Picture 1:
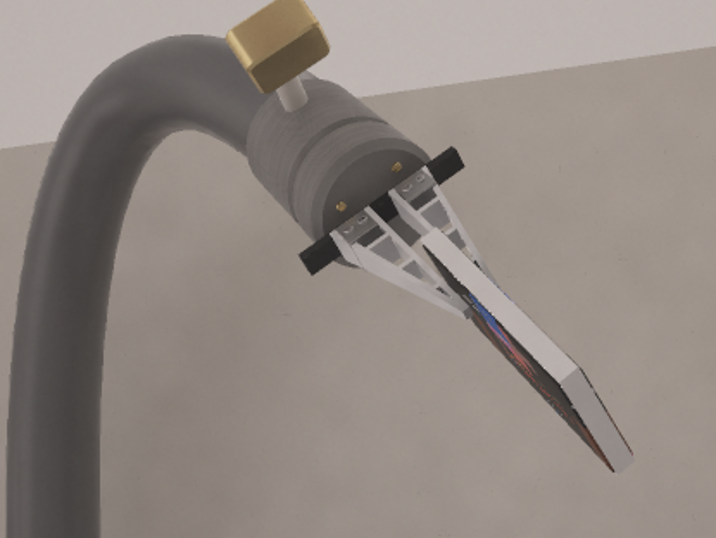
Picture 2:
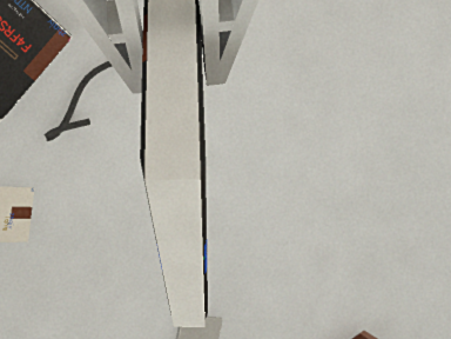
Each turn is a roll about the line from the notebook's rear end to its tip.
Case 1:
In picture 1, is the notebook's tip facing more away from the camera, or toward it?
toward
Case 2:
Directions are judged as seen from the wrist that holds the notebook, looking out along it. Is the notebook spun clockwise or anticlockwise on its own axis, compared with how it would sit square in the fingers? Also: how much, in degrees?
clockwise, 4.9°
